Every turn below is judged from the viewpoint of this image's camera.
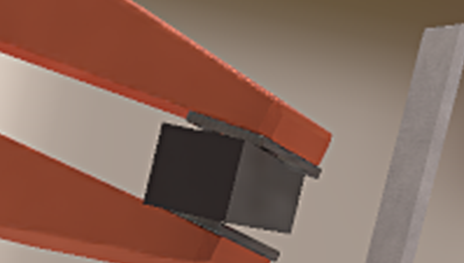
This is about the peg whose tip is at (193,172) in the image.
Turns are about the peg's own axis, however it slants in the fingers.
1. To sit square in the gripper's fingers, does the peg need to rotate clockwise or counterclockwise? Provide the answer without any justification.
clockwise
